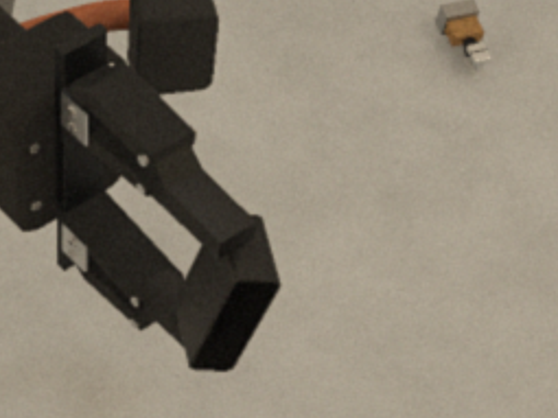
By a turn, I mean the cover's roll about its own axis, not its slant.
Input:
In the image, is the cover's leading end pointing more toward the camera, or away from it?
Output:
Toward
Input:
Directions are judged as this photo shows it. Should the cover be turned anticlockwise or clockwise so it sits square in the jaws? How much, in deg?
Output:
Anticlockwise, 16°
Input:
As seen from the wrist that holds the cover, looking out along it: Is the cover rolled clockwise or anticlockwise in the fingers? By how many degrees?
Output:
Anticlockwise, 16°
